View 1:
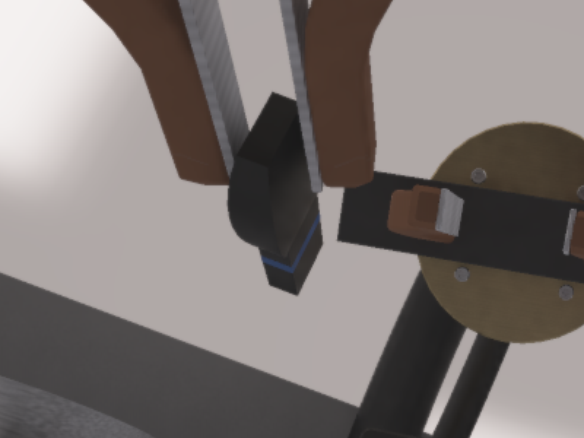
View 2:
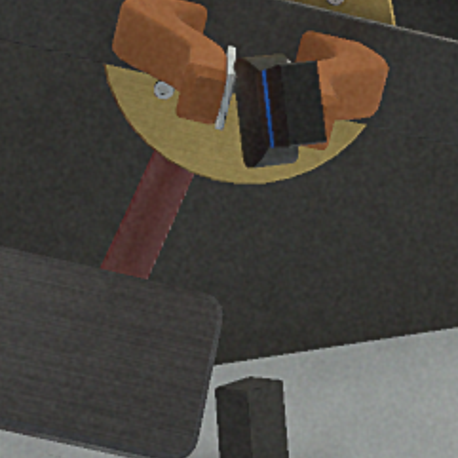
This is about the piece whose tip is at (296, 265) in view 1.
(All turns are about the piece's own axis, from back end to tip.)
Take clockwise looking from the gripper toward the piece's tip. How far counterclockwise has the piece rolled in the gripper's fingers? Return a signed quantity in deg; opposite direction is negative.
-20
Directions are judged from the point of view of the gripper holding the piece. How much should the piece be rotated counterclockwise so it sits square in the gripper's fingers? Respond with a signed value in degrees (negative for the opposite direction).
20
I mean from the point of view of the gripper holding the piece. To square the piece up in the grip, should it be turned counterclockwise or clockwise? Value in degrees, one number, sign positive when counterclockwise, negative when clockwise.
20
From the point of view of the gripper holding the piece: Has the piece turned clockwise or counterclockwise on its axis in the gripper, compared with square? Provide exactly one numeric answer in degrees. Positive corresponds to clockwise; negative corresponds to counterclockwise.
20
